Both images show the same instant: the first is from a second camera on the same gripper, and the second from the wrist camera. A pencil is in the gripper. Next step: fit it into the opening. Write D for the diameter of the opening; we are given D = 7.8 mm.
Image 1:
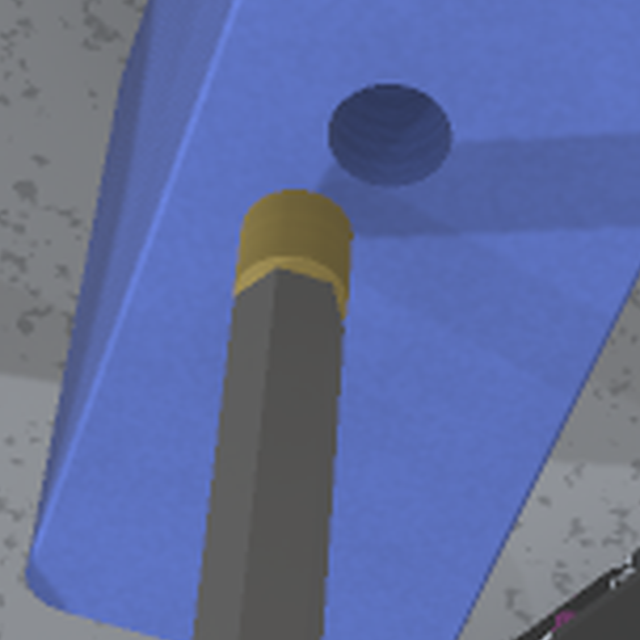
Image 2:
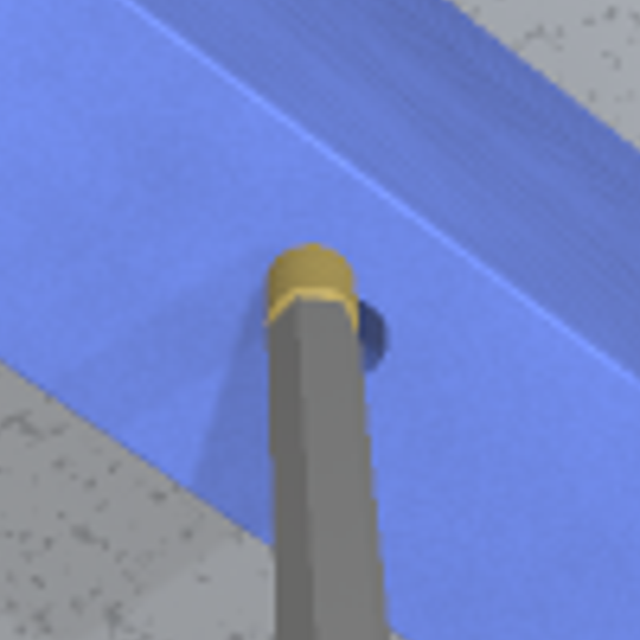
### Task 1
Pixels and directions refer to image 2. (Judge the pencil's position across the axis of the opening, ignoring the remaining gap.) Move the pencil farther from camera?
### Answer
Yes

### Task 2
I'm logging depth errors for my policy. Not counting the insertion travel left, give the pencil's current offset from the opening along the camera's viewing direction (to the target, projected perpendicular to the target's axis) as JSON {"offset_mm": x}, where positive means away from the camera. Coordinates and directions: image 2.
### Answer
{"offset_mm": -7.2}

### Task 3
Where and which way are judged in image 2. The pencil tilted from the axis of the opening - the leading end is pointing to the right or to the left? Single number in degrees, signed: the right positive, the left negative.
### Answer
0

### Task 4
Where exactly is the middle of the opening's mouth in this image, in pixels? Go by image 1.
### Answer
(389, 136)

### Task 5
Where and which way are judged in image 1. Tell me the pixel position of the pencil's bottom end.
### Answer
(297, 225)

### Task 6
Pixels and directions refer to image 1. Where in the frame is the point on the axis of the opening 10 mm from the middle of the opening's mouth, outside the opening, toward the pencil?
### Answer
(384, 230)

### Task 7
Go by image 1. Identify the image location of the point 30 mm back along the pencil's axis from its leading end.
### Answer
(266, 549)

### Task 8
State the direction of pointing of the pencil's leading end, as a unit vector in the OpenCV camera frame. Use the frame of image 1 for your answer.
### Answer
[0.09, -0.57, 0.82]

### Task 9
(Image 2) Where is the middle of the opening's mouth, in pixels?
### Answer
(339, 339)

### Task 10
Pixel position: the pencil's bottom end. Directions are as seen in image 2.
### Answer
(309, 279)

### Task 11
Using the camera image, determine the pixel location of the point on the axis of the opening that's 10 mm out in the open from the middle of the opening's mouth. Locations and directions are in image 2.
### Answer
(345, 403)

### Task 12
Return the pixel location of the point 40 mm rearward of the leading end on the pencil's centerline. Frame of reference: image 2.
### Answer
(329, 576)

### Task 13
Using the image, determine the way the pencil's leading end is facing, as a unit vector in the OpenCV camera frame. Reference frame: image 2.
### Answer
[-0.04, -0.37, 0.93]

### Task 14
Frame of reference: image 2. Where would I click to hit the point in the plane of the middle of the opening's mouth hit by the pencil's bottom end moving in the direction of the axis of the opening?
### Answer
(308, 260)

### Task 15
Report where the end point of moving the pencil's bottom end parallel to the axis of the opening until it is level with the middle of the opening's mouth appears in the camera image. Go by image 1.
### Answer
(300, 197)
